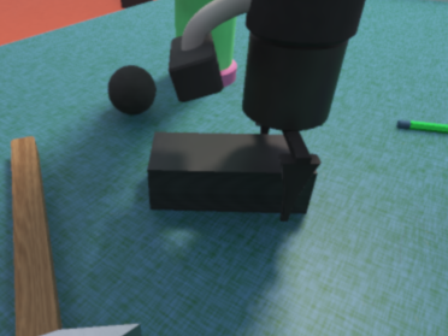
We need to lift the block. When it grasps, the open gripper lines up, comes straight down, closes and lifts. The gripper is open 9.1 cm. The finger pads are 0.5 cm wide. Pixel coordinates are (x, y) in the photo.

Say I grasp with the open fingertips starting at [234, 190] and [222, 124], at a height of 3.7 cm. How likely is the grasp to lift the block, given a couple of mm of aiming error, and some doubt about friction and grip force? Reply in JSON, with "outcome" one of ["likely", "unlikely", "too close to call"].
{"outcome": "too close to call"}
